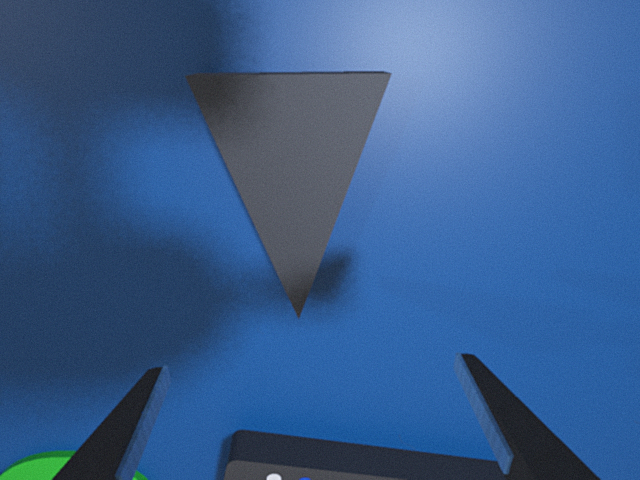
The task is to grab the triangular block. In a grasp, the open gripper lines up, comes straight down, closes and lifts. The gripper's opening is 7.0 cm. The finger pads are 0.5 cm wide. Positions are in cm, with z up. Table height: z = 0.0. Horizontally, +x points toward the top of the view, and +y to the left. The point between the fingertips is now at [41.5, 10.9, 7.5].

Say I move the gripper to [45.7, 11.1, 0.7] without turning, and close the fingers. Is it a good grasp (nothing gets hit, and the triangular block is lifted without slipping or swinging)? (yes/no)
yes
